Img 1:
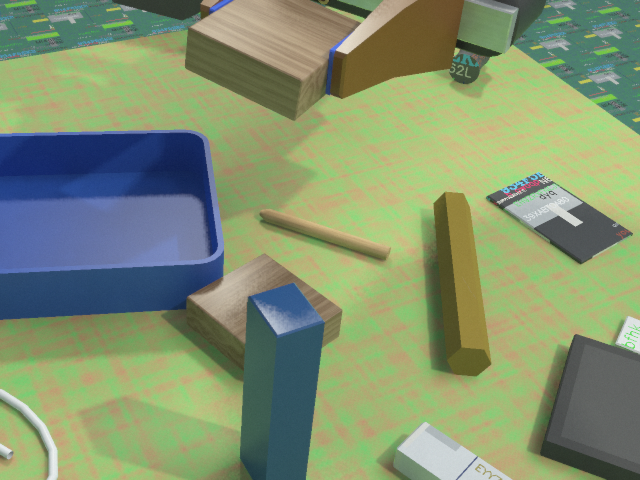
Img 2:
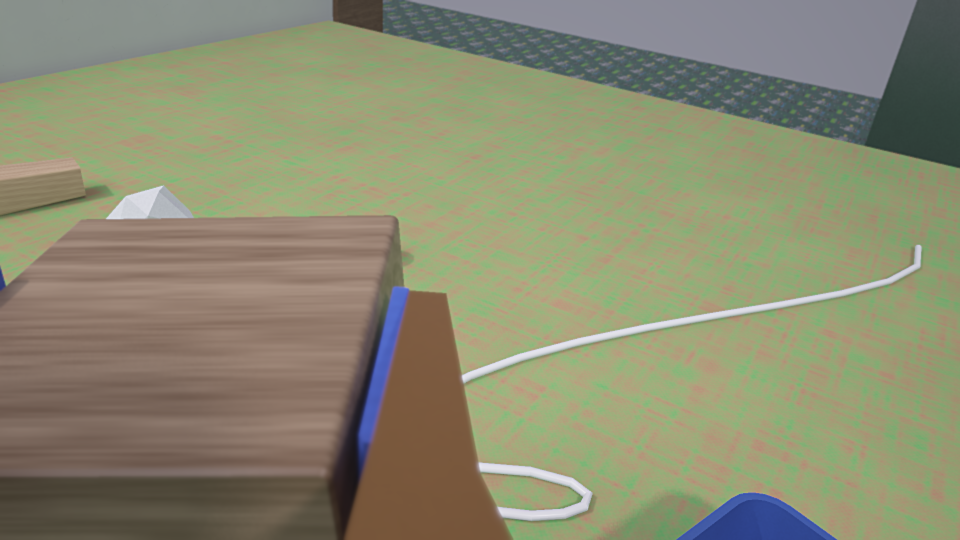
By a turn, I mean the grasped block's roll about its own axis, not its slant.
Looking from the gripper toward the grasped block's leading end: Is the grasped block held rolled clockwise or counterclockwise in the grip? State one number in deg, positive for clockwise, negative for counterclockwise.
-6
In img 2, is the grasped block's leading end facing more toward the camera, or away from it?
Away
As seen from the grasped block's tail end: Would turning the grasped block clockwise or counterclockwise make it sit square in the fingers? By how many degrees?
Clockwise, 6 deg
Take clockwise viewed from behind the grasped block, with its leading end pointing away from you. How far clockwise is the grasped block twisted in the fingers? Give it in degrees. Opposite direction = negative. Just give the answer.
-6
